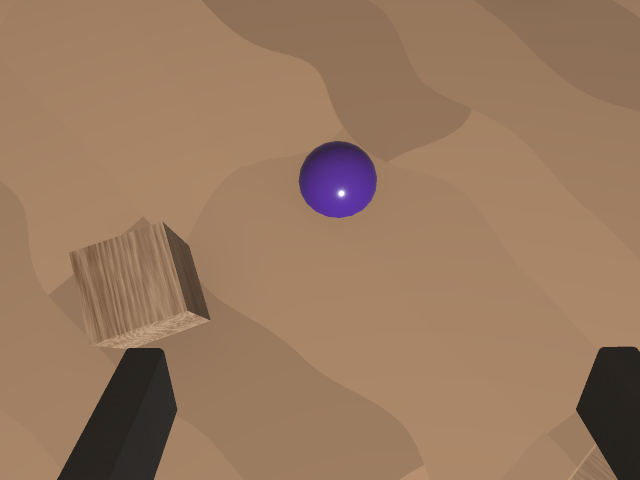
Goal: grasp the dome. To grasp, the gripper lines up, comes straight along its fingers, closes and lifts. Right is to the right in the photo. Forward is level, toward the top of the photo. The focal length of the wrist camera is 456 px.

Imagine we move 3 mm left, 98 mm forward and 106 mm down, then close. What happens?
It slips out of the fingers as they lift.

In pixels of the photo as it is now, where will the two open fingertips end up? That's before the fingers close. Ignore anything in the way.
(248, 176) and (435, 176)
